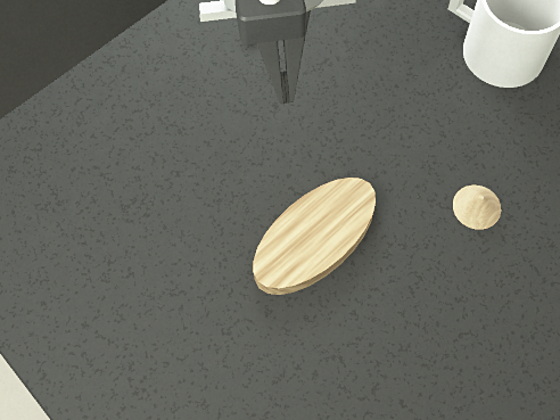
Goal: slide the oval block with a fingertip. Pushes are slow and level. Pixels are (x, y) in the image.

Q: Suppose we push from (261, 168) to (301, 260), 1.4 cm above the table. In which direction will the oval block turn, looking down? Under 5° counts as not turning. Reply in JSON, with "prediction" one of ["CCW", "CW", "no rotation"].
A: {"prediction": "CCW"}
